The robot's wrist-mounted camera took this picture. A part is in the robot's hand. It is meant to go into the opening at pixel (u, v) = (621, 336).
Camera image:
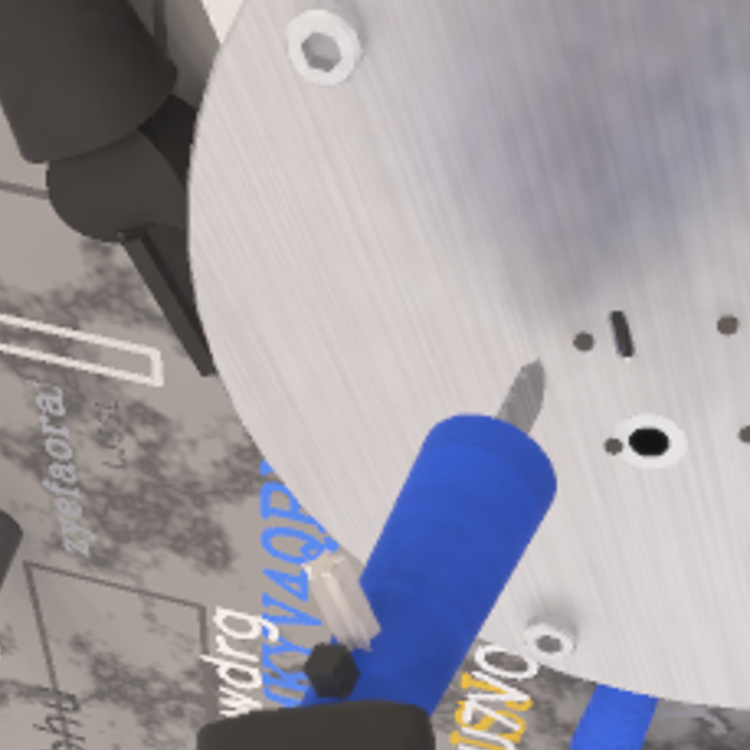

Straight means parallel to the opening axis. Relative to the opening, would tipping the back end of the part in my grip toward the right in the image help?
Yes
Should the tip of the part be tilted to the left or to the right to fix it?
The tip should be tilted to the left.
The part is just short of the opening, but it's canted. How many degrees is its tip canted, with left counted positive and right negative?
-8°
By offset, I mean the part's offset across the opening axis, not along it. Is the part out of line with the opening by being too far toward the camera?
No
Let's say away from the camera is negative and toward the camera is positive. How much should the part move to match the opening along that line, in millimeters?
+3.4 mm
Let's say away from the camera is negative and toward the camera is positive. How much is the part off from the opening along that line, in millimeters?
-3.4 mm
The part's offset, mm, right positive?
-6.7 mm
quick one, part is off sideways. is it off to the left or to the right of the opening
to the left
